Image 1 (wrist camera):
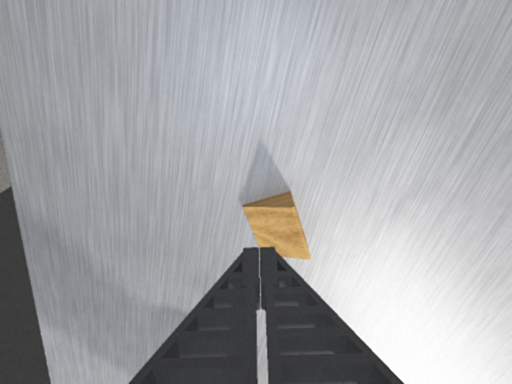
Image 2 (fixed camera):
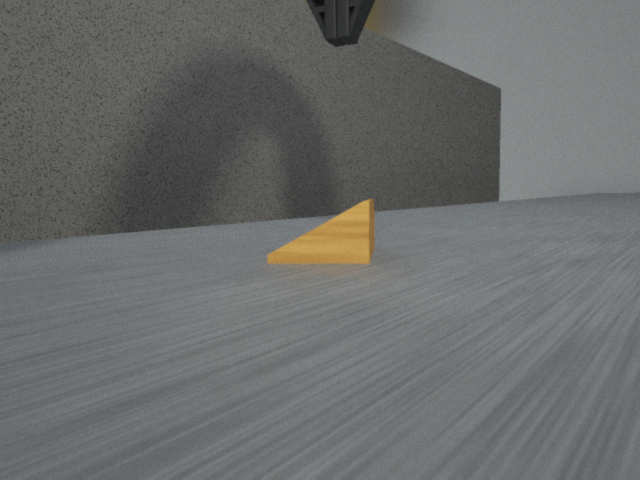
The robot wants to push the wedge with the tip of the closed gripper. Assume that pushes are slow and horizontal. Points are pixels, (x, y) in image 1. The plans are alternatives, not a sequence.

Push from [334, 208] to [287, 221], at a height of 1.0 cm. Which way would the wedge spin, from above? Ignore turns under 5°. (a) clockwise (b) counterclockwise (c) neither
b

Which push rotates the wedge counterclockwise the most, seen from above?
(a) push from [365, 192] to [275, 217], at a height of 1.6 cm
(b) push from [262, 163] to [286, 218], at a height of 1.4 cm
(a)
